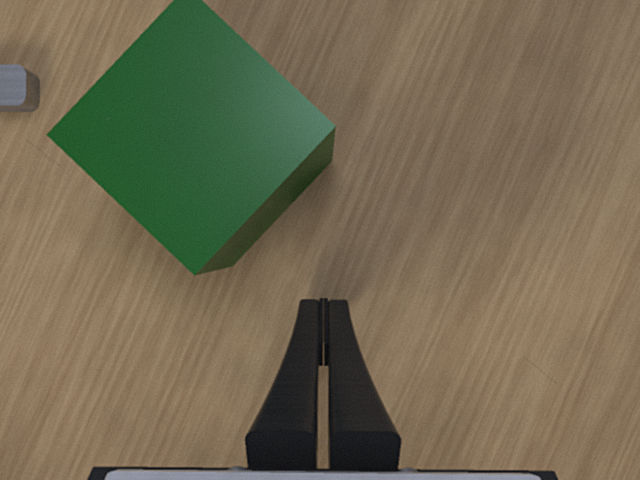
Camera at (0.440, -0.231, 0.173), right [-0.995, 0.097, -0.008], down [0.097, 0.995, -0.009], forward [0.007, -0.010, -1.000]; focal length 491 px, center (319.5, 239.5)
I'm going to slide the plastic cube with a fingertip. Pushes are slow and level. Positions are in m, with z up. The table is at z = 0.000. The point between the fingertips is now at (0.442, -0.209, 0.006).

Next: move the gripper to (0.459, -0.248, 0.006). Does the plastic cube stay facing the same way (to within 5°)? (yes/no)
yes
